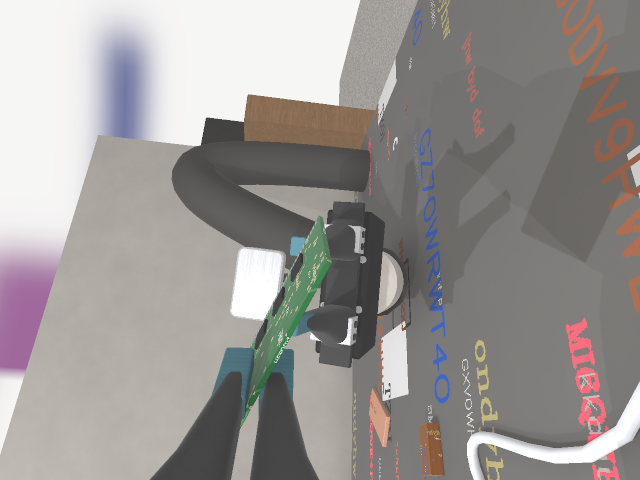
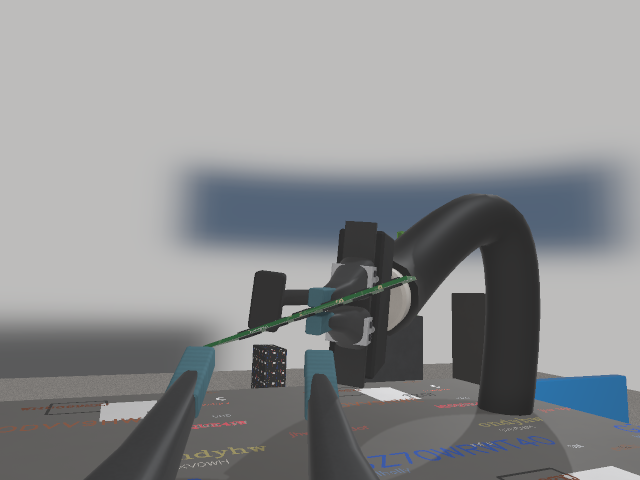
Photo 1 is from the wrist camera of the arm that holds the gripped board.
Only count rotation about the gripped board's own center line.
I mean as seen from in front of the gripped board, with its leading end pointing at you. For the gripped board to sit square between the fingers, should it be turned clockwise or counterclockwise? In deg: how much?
25° clockwise

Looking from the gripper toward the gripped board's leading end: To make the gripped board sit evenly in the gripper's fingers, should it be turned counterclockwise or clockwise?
Counterclockwise

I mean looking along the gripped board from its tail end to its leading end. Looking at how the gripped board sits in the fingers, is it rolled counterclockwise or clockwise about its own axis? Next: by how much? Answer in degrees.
25° clockwise
